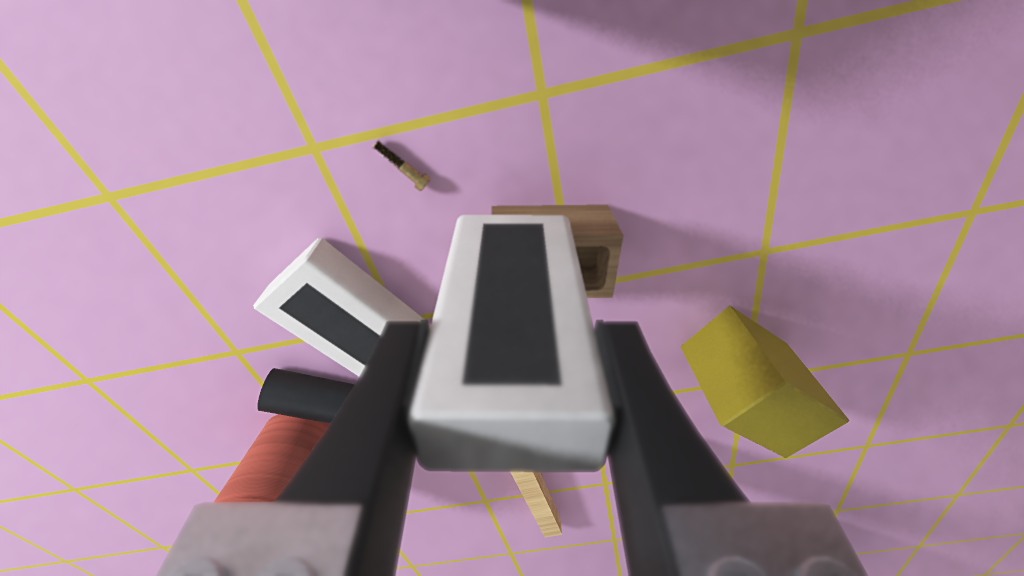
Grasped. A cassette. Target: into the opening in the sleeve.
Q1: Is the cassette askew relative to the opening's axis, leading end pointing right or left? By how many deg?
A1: Right, 2°

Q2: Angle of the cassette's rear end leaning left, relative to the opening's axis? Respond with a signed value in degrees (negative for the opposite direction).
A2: 2

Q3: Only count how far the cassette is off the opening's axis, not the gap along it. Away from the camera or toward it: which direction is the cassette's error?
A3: Toward the camera.

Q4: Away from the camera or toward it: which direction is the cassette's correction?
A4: Away from the camera.

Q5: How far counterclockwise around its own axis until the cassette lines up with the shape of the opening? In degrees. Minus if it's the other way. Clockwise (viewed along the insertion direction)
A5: 0

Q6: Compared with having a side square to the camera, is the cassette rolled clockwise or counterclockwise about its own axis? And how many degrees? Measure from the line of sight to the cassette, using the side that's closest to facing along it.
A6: 0°
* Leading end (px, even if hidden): x=513, y=238
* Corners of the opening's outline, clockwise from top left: x=502, y=247, x=611, y=246, x=604, y=290, x=503, y=292
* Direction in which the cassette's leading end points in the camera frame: [0.01, -0.58, 0.81]
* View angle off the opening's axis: 34°
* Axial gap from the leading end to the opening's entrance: 0.0006 m
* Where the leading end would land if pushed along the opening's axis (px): x=513, y=237
